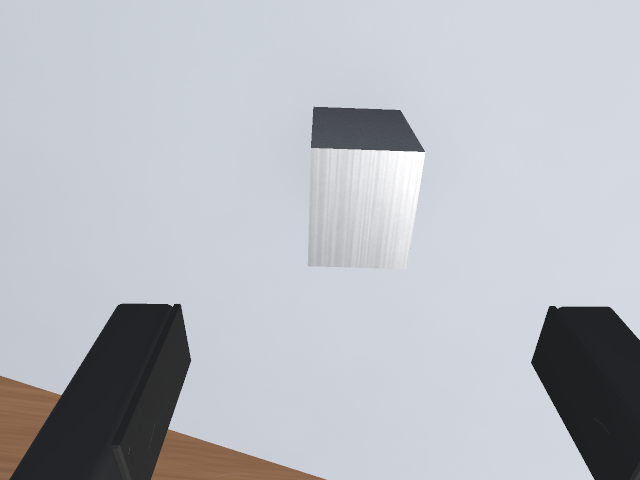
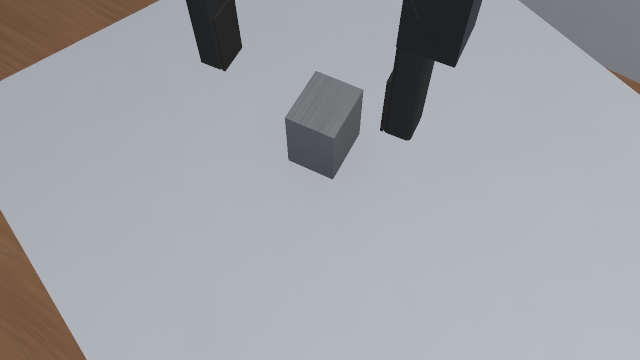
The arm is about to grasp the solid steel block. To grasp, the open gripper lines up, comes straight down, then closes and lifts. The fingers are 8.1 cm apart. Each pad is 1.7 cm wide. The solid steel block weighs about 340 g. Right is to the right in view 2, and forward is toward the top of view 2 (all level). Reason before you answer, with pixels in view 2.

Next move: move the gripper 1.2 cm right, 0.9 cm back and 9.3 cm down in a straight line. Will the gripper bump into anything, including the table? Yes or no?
Path of the gripper's tip: (308, 87) to (330, 196)
Height above the table: 7.3 cm to -2.0 cm
After 7.5 cm, a finger hits the table at (399, 193).
Answer: Yes
